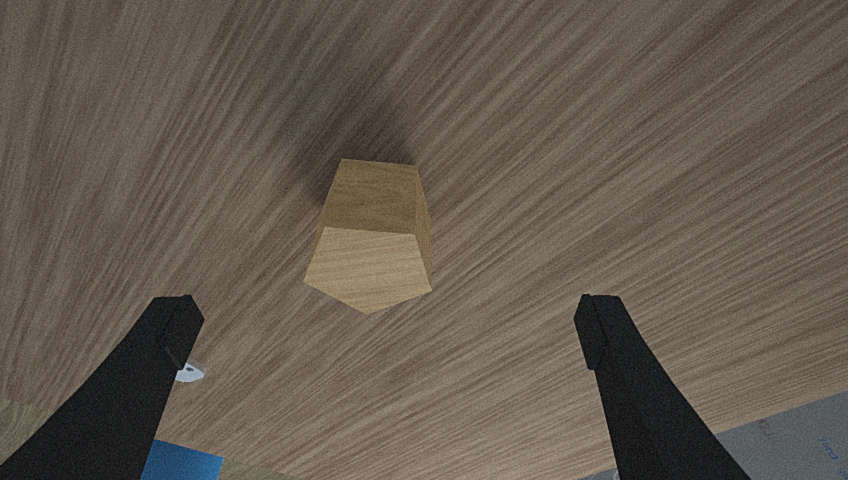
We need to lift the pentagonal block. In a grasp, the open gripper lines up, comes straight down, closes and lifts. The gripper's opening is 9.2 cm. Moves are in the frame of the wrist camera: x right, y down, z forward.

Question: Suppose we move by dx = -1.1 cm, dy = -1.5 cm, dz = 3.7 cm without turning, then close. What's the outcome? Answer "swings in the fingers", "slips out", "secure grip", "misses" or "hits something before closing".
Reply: secure grip
